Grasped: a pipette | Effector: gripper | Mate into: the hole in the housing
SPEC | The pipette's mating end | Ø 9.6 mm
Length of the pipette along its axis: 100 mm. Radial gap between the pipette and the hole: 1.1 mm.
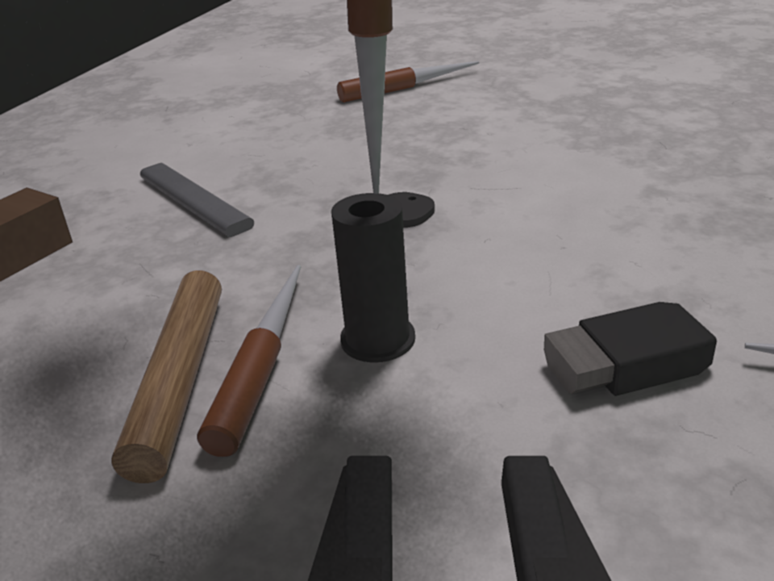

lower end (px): (376, 192)
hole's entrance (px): (366, 208)
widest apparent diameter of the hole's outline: 36 px
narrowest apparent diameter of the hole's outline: 17 px
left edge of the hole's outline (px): (348, 210)
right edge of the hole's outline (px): (384, 207)
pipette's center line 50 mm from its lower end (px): (370, 31)
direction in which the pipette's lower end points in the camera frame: [0.03, 0.86, 0.50]
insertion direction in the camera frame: [0.06, 0.84, 0.55]
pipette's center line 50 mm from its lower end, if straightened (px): (363, 34)
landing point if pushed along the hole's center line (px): (377, 207)
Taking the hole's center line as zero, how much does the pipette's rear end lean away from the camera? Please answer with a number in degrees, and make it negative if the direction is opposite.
3
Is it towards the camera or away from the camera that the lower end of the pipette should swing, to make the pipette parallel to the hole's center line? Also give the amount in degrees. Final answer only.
away, 3°
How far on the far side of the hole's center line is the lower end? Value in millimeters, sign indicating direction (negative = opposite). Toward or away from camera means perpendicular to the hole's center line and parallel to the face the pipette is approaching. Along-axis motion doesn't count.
0
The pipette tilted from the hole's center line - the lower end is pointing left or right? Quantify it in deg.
left, 2°
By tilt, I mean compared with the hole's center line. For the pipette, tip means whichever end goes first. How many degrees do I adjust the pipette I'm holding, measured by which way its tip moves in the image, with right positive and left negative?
2°
